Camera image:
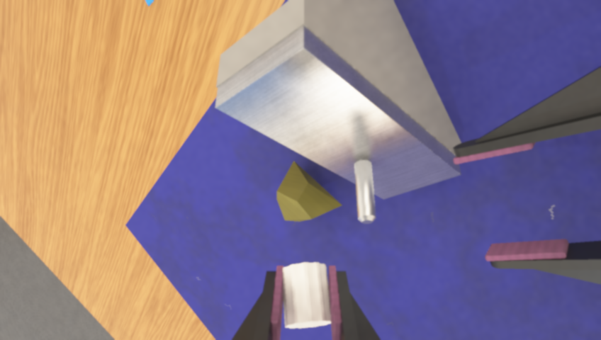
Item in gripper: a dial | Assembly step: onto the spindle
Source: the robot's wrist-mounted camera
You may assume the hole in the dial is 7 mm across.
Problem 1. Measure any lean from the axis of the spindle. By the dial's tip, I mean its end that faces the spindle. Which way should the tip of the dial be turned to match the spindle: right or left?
Right
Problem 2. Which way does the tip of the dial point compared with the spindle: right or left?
Left
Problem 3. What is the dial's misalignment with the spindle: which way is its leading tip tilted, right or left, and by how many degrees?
Left, 5 degrees
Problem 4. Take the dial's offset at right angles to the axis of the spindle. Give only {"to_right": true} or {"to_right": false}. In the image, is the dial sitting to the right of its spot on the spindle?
{"to_right": false}
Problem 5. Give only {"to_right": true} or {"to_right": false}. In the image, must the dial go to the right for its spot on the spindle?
{"to_right": true}
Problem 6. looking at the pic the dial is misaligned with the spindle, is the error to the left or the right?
to the left
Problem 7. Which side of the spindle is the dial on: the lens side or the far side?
the lens side
